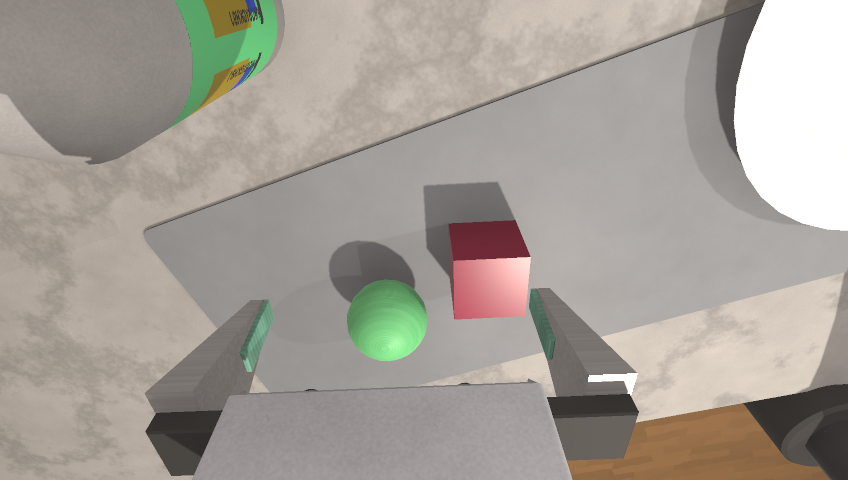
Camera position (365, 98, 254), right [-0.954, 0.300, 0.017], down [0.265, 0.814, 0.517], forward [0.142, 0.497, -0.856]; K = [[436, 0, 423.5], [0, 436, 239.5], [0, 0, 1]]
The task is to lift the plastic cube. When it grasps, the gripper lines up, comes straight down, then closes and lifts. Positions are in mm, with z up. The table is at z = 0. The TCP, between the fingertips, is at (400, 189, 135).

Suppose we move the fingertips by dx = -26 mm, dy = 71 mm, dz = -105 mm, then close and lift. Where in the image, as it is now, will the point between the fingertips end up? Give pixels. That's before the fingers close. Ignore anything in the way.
(481, 269)

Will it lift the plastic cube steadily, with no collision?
Yes.
